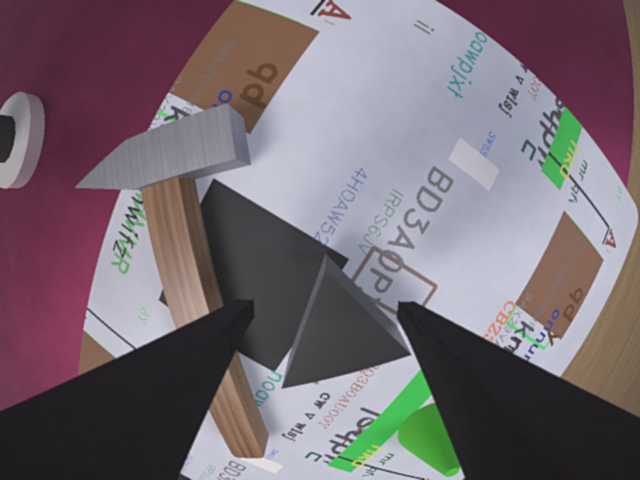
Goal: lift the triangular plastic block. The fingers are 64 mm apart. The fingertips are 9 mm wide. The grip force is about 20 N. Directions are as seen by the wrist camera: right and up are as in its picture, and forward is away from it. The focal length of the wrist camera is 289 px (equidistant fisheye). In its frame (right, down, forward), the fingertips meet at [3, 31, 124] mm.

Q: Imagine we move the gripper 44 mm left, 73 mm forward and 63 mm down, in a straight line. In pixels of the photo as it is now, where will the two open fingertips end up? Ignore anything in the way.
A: [223, 362] and [307, 368]

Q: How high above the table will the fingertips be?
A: -19 mm

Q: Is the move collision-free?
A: No.

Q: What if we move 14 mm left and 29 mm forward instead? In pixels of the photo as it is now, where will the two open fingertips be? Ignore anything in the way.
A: [240, 295] and [357, 298]

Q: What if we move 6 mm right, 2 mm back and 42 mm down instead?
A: [270, 392] and [404, 392]
